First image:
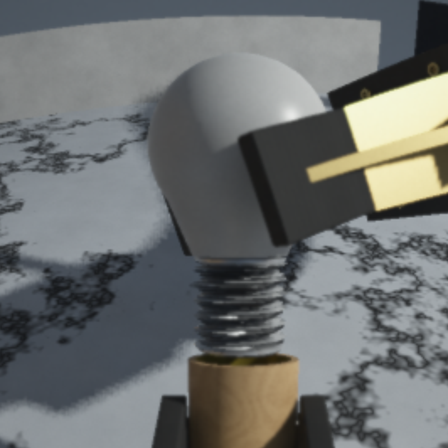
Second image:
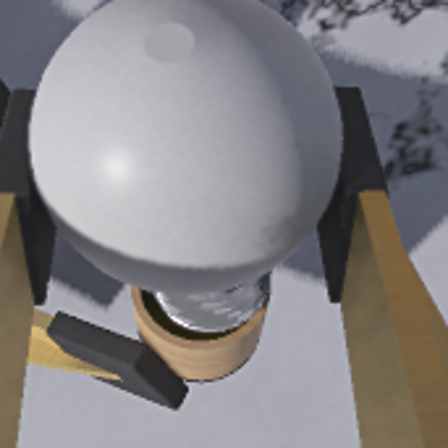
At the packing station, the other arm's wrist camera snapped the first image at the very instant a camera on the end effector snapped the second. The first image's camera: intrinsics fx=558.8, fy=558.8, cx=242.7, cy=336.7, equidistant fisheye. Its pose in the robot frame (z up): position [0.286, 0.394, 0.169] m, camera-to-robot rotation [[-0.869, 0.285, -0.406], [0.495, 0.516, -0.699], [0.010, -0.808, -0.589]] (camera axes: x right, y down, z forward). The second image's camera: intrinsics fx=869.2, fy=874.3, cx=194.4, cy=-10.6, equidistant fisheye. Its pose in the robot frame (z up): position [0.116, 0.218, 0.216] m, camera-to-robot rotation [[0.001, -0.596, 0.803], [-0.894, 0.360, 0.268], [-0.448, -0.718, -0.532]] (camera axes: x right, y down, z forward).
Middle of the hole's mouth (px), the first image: (243, 358)
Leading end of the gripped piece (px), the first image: (240, 347)
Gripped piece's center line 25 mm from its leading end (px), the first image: (240, 258)
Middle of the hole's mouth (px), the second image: (200, 282)
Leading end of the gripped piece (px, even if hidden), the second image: (212, 278)
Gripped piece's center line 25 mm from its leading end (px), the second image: (202, 227)
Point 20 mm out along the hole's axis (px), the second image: (202, 247)
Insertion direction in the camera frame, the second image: [-0.01, 0.64, 0.77]
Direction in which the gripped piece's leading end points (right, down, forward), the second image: [0.09, 0.67, 0.74]
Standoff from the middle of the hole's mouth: 2.8 mm
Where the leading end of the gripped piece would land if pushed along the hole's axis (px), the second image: (211, 283)
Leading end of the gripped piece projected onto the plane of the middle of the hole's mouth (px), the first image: (240, 357)
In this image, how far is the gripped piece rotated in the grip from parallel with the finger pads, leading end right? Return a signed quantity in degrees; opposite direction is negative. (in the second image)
5
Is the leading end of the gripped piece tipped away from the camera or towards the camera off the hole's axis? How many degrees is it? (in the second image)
2 degrees towards
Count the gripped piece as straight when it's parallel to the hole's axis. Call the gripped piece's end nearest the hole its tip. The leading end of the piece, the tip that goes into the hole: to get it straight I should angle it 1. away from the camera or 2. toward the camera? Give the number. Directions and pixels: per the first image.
2
